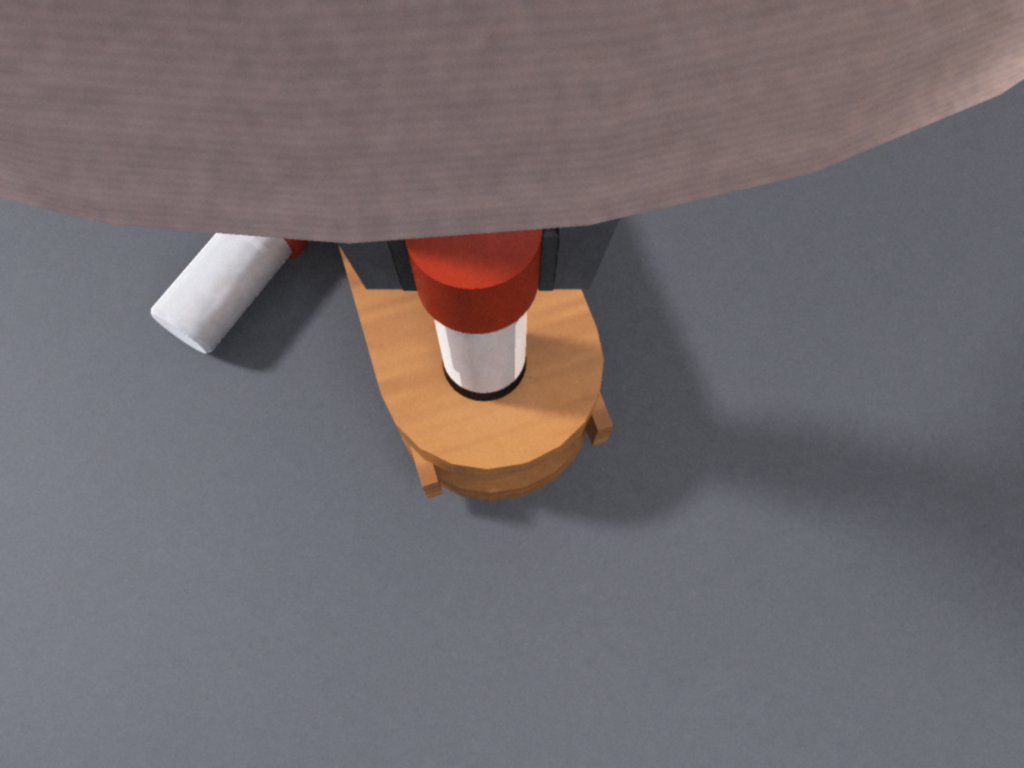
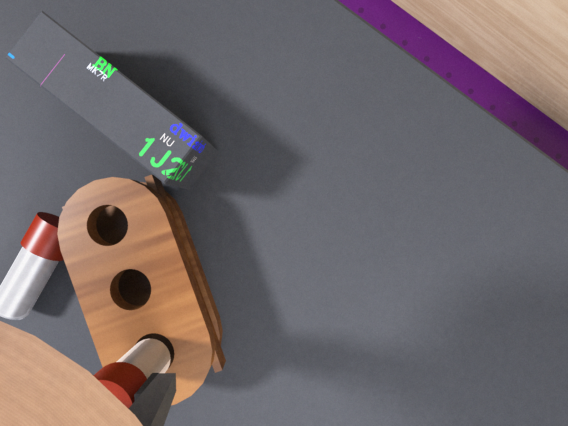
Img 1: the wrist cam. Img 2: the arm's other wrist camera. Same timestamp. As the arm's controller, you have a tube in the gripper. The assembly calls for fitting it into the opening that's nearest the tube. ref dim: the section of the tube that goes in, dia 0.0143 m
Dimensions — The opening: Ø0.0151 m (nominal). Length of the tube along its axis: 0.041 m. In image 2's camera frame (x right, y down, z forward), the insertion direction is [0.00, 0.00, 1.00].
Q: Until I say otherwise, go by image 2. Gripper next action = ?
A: It's lined up and straight, so guide it straight in.
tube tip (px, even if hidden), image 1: [484, 356]
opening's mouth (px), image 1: [484, 361]
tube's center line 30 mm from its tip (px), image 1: [476, 272]
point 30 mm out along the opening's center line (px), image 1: [477, 281]
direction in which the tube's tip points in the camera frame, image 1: [0.00, 0.35, 0.94]
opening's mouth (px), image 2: [153, 353]
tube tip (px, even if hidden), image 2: [151, 357]
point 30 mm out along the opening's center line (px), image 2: [121, 388]
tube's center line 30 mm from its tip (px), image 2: [117, 394]
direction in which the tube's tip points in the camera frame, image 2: [0.00, 0.00, 1.00]
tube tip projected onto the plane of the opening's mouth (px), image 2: [153, 354]
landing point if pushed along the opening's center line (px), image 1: [485, 363]
